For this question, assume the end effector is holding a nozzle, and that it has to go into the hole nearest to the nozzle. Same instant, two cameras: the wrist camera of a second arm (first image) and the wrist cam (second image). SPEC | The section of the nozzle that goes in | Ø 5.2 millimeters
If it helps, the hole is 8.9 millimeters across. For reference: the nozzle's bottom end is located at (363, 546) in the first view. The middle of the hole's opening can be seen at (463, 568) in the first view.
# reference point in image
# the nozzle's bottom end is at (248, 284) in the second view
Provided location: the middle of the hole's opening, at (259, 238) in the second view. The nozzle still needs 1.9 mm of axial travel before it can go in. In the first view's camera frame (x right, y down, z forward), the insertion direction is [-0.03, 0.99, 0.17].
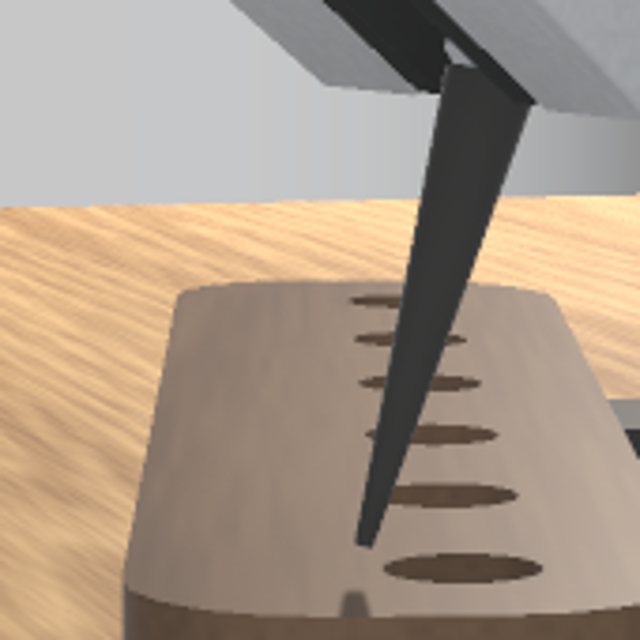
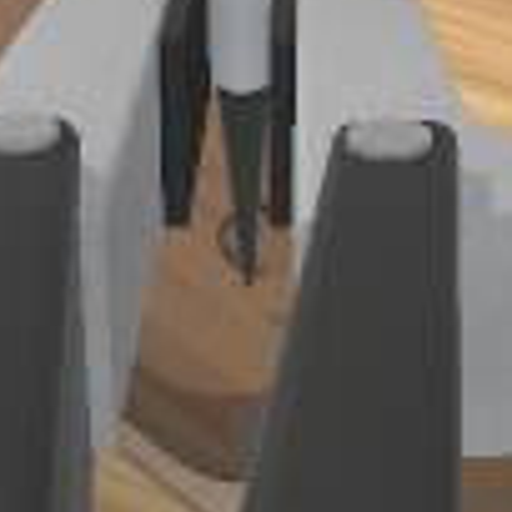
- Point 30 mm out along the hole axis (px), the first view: (465, 26)
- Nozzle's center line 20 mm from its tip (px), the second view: (244, 136)
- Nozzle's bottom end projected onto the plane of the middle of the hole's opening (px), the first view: (363, 580)
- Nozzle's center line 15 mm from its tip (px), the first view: (435, 282)
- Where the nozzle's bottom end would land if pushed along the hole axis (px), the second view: (248, 291)
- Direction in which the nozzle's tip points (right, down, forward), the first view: [-0.25, 0.96, -0.10]

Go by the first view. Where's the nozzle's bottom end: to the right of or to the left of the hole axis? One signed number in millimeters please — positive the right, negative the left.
-5

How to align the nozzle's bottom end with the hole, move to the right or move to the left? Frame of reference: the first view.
Right

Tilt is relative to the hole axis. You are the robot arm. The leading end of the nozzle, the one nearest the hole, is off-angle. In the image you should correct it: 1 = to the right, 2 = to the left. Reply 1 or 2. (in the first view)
1

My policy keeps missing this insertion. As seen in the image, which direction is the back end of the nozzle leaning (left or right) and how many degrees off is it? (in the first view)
Right, 14.9 degrees

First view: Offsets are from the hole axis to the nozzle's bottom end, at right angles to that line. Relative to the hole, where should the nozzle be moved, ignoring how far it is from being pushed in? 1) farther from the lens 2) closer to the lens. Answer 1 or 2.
1

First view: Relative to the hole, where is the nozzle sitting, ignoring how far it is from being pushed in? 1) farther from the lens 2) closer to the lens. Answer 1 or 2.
2
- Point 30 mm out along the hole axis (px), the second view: (250, 88)

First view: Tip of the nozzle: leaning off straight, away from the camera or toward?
Toward

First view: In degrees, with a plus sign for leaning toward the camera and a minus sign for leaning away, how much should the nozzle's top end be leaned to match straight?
+12.9°
